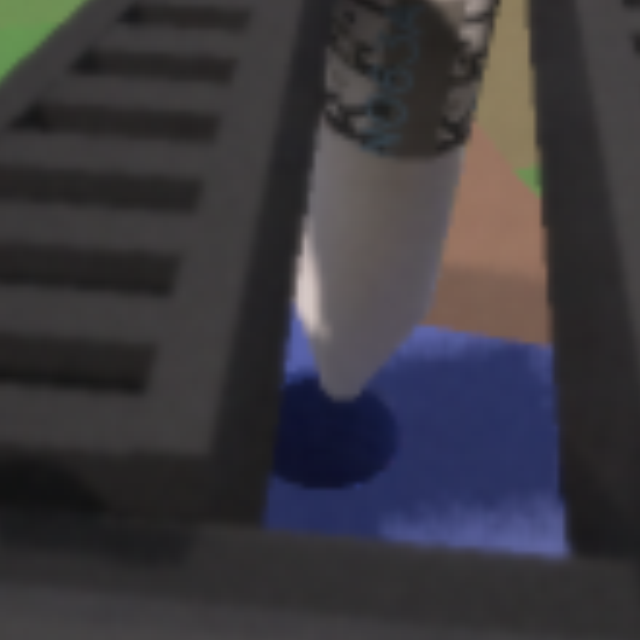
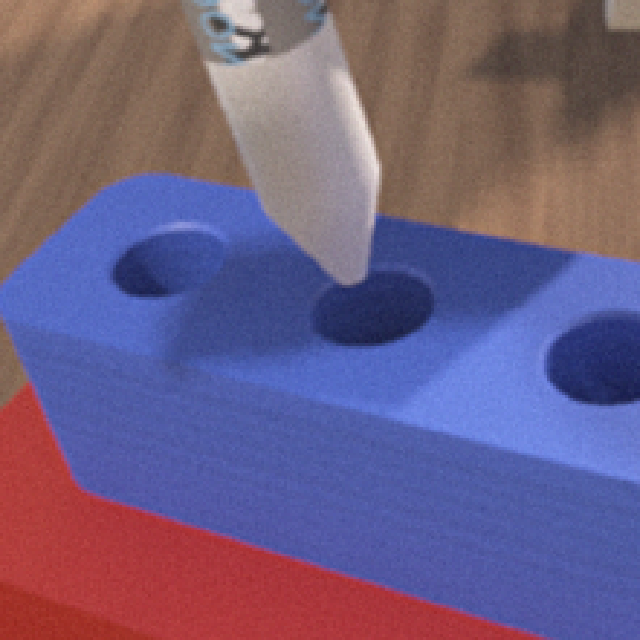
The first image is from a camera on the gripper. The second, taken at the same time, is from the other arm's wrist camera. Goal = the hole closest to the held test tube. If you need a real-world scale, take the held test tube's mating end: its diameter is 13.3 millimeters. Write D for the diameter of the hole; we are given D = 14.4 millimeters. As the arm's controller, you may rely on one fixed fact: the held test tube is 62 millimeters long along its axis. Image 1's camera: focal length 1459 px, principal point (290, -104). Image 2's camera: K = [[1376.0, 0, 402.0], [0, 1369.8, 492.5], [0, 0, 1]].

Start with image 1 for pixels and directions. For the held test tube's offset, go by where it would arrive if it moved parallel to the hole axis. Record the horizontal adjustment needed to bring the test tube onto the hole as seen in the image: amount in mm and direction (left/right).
2 mm left
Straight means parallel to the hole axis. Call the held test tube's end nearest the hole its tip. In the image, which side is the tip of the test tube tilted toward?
Left
